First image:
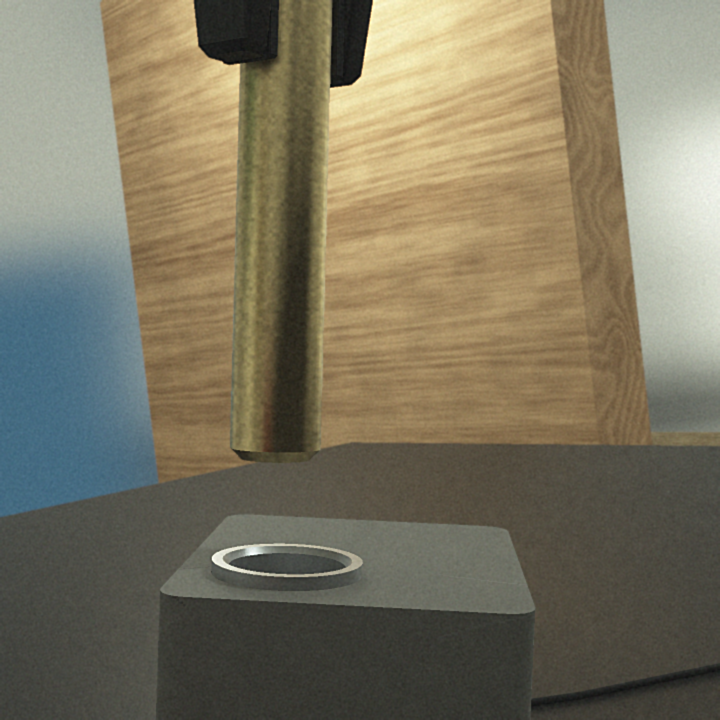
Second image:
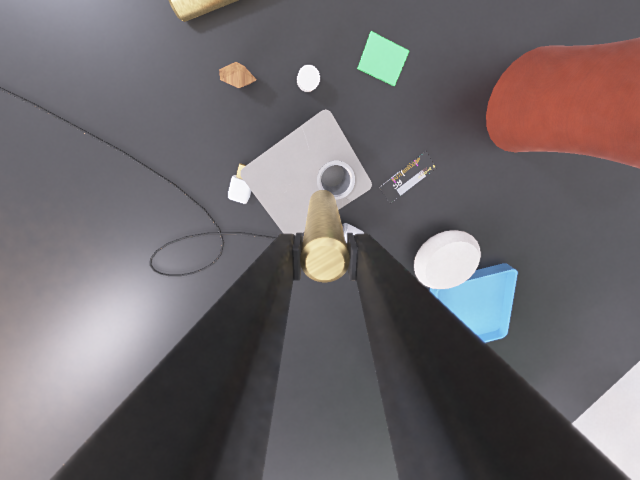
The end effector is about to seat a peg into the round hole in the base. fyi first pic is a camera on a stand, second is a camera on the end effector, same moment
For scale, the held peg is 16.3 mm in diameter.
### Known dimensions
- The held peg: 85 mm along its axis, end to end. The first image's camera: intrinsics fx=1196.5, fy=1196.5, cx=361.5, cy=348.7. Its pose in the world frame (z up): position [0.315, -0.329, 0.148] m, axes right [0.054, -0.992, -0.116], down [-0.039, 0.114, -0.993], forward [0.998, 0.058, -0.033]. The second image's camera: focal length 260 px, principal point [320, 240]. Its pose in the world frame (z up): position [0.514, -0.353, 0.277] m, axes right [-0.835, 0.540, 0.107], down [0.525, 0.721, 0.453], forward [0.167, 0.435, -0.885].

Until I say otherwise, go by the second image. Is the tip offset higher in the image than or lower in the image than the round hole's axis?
lower
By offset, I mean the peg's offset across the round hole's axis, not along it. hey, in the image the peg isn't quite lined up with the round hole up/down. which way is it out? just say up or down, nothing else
down
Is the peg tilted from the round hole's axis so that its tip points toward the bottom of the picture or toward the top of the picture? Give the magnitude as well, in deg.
2 degrees up
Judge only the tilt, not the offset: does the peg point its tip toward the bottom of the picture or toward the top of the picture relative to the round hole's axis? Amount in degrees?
2 degrees up
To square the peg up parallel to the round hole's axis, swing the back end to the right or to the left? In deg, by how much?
1 degree right
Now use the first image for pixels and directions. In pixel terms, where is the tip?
[275, 459]
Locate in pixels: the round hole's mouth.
[287, 559]
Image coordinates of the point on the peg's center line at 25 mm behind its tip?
[278, 320]
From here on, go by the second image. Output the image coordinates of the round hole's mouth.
[335, 180]
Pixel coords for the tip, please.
[322, 202]
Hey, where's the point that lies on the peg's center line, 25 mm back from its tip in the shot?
[323, 213]
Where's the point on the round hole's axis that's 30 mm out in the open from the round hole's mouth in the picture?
[340, 187]
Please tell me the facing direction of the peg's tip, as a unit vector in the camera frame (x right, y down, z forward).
[0.00, -0.37, 0.93]
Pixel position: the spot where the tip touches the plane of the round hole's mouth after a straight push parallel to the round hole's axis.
[321, 197]
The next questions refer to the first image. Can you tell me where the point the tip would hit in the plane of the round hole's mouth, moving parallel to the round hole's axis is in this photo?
[272, 541]
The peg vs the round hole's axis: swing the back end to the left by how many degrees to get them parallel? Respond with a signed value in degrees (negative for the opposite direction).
-1
